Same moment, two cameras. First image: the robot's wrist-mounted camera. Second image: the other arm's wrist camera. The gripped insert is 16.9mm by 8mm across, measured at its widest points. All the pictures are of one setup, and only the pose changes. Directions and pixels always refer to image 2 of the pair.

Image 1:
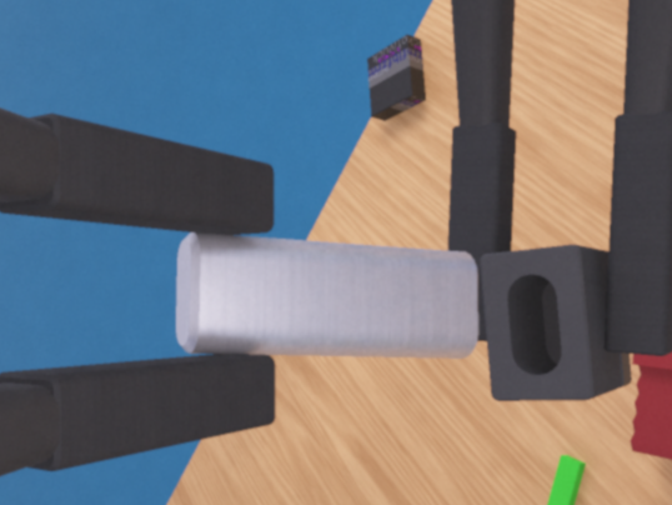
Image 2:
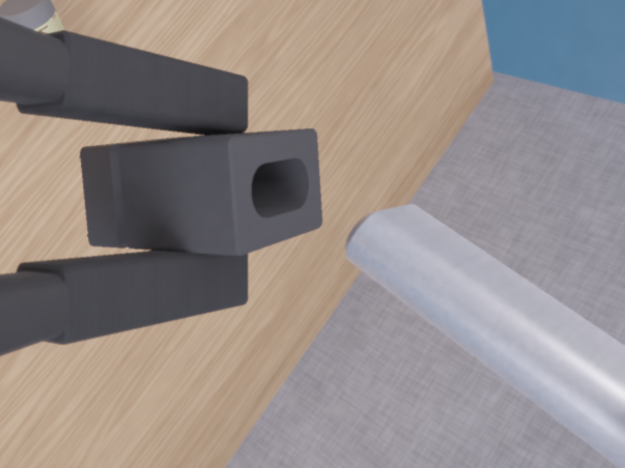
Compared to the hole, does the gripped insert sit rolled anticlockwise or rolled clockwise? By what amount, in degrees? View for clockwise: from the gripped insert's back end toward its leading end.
1.8° clockwise
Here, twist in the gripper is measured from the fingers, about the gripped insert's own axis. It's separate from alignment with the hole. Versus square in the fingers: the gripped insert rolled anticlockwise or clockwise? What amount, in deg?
3.1° anticlockwise
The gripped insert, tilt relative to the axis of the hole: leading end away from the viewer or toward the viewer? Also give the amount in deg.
0.3° away
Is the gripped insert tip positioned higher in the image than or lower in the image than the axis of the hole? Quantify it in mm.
6 mm lower
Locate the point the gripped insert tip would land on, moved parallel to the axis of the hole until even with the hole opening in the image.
(271, 224)

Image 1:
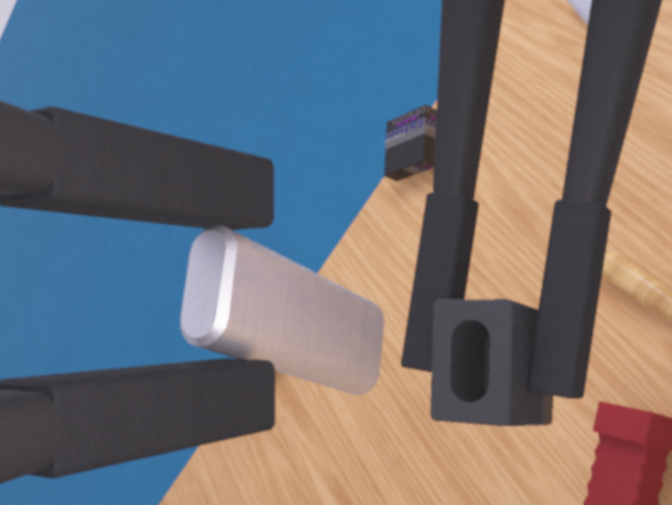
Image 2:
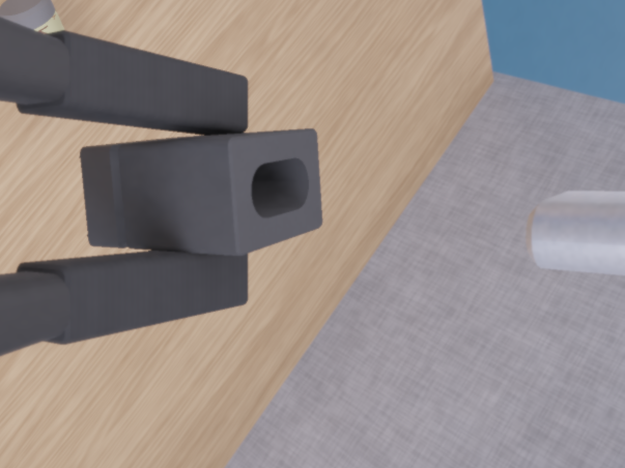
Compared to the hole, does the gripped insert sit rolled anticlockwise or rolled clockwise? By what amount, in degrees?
0.0°
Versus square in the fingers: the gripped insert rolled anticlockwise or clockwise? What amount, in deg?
0.0°
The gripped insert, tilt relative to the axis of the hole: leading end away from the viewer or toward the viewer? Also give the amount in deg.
6.9° away
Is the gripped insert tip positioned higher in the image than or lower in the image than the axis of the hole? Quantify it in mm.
5 mm lower
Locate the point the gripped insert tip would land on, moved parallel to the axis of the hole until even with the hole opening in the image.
(283, 220)

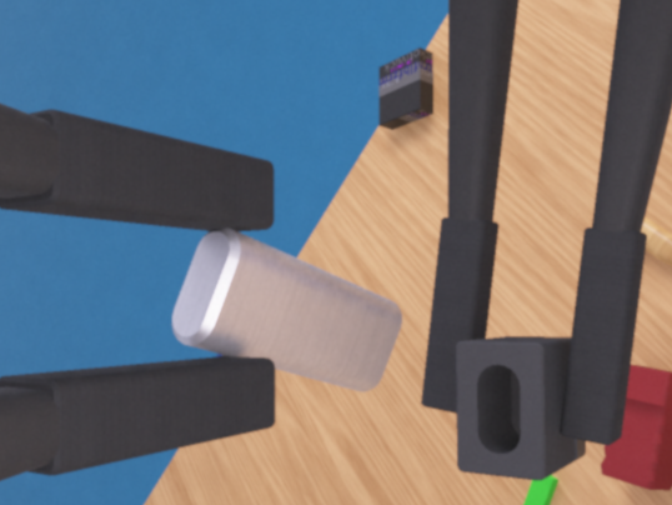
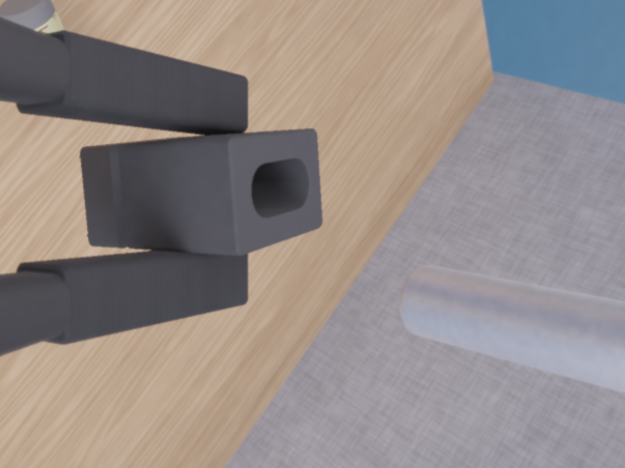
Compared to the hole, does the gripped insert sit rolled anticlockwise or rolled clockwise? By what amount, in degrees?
17.4° clockwise
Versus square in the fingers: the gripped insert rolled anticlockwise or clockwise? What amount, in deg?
17.0° clockwise
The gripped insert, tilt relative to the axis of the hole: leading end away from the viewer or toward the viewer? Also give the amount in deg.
11.7° away
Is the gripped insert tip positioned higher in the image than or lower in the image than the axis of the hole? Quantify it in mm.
14 mm lower
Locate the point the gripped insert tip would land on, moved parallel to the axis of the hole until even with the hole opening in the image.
(240, 283)

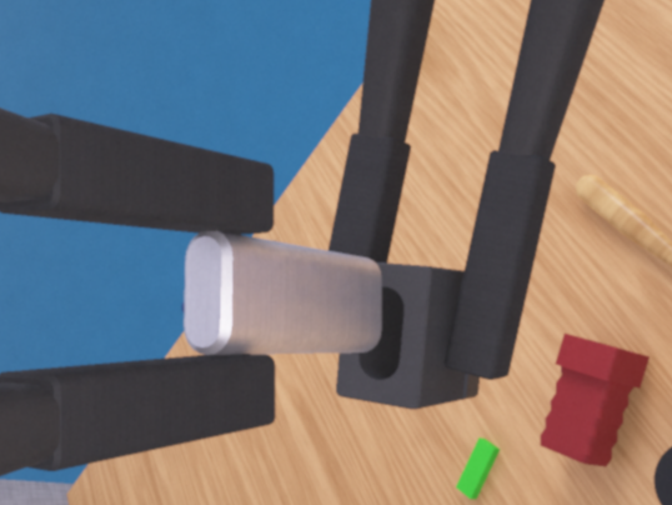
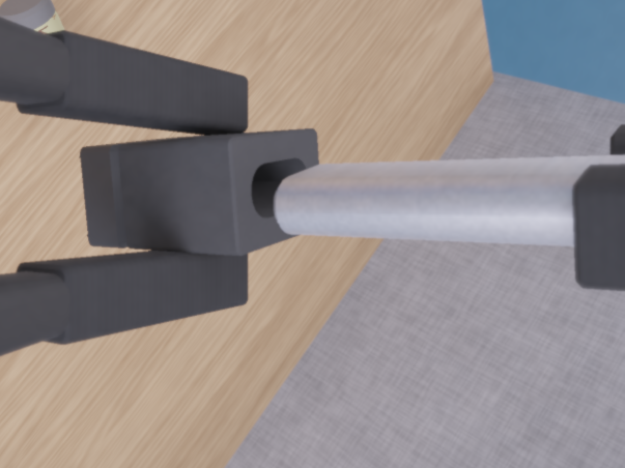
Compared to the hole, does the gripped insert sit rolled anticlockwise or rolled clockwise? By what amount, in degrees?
5.6° anticlockwise
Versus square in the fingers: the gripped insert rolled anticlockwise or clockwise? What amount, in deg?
0.0°
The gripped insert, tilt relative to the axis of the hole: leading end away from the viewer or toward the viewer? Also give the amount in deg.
1.3° away
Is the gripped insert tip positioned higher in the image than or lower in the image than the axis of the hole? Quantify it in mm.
2 mm lower
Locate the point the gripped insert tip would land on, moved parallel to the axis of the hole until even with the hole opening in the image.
(264, 197)
